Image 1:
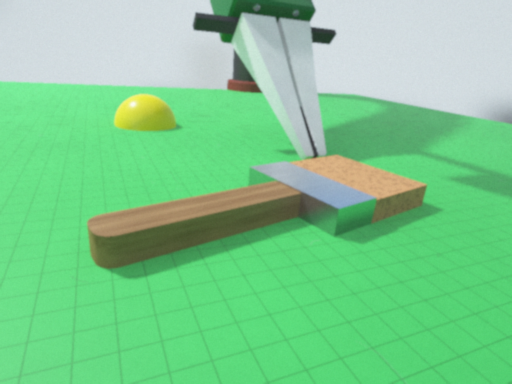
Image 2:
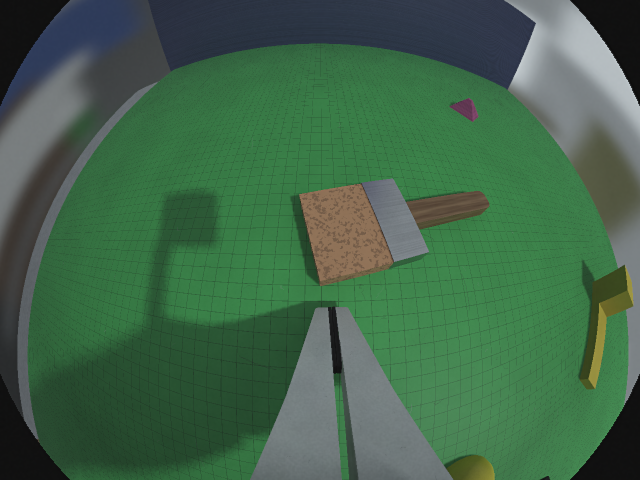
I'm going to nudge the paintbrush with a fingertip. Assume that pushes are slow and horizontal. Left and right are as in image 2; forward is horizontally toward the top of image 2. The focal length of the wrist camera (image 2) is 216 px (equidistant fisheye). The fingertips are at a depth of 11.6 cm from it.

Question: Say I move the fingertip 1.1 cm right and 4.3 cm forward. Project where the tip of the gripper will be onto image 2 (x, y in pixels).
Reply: (348, 242)

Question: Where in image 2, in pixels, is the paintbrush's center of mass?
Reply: (395, 219)

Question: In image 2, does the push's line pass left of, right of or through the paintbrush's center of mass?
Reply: Left of it

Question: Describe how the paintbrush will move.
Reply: It slides, and turns clockwise by about 15° (seen from above).
